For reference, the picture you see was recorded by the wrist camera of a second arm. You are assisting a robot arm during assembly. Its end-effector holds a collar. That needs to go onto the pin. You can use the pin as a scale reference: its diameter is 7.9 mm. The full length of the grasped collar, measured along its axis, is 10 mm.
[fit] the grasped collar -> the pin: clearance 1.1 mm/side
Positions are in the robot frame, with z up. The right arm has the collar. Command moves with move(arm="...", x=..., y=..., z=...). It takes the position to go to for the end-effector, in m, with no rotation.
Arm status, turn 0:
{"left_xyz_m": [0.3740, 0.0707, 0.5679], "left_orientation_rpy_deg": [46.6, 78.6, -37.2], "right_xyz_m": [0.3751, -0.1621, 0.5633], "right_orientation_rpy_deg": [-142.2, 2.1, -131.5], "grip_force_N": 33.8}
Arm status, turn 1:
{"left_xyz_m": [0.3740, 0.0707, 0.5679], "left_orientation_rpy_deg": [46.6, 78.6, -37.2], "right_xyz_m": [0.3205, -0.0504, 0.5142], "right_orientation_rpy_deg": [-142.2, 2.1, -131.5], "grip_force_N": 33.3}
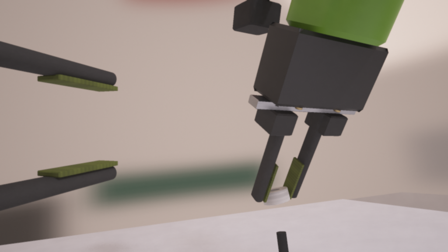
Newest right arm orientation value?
[-142.2, 2.1, -131.5]
